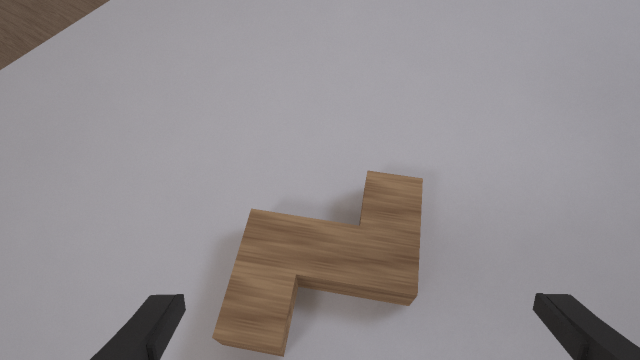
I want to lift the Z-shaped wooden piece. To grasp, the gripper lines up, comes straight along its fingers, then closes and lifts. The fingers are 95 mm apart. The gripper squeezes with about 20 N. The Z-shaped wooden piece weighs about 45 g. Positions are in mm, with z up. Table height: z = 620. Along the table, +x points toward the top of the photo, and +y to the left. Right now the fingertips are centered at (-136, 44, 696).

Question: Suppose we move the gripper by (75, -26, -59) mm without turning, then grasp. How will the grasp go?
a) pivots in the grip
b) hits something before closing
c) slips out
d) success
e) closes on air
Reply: d

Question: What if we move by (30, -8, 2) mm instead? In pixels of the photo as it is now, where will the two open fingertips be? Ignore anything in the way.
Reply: (226, 202) and (534, 201)

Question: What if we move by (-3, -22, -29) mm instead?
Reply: (277, 331) and (562, 330)

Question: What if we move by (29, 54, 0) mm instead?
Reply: (30, 207) and (333, 206)

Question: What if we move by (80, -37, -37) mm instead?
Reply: (321, 145) and (527, 144)
